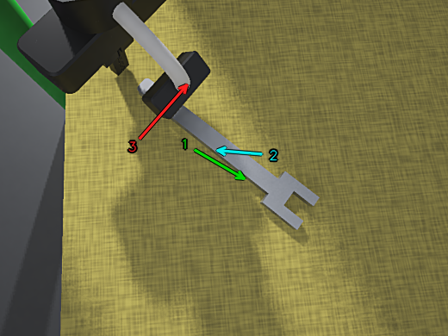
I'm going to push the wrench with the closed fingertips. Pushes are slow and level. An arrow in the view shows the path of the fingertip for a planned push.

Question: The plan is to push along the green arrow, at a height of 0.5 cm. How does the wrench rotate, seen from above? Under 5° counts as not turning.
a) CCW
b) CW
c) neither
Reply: c
